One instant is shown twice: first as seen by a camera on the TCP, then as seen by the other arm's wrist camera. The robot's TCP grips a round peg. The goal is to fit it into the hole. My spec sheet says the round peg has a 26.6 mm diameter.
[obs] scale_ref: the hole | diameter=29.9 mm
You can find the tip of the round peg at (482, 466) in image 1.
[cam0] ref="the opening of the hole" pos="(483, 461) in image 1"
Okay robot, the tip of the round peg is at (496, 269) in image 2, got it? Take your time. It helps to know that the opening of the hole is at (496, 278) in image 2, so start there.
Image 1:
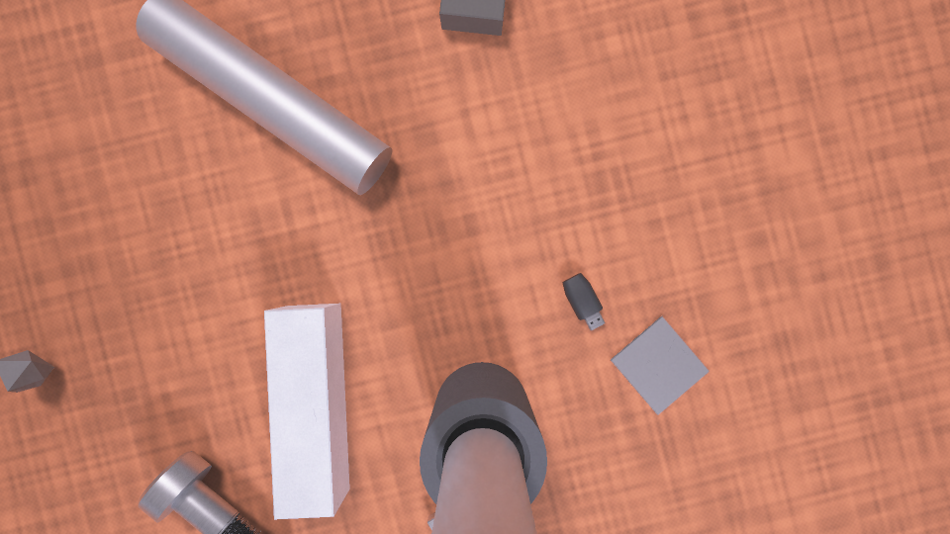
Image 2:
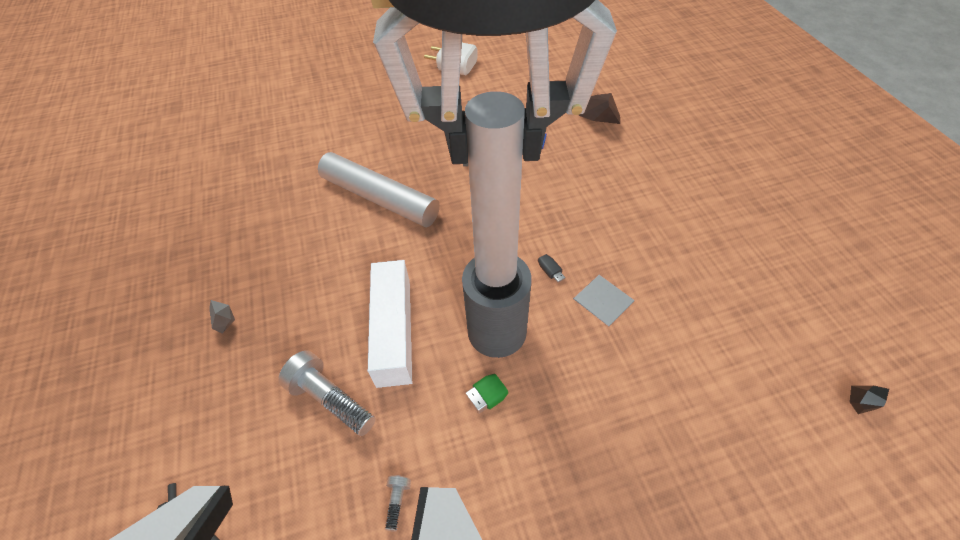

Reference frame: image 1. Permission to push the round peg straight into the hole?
Yes. It's lined up and straight, so push it straight in.
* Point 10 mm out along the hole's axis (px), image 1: (483, 472)
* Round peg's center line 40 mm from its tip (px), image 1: (483, 522)
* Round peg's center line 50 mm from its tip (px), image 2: (495, 218)
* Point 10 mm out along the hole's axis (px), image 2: (496, 269)
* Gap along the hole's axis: 0.0080 m
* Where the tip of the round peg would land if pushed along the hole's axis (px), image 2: (496, 276)
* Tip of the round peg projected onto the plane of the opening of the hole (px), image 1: (482, 458)
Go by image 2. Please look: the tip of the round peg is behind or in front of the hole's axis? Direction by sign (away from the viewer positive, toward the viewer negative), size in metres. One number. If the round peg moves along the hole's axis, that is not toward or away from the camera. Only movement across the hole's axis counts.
0.0010
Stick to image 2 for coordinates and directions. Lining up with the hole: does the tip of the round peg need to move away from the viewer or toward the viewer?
Toward
